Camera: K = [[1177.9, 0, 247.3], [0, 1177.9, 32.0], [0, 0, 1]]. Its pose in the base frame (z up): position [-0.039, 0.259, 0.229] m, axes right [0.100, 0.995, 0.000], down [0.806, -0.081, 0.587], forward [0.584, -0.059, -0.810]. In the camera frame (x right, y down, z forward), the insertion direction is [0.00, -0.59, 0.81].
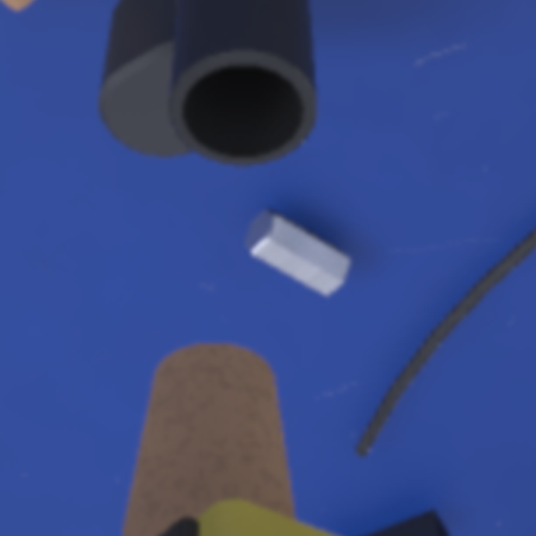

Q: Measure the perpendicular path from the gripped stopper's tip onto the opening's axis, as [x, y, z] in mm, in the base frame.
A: [0.9, 2.7, 0.0]
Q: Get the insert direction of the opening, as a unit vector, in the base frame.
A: [0.00, 0.00, -1.00]
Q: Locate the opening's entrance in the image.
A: (243, 112)
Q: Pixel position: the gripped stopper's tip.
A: (214, 382)
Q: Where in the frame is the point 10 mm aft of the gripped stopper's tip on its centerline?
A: (212, 470)
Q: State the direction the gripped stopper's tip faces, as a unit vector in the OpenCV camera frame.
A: [0.00, -0.59, 0.81]
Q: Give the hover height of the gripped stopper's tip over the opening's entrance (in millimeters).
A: 42.8
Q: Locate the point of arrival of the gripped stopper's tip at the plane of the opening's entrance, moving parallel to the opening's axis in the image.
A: (222, 108)
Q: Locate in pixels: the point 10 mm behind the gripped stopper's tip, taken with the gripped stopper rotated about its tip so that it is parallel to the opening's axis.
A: (212, 470)
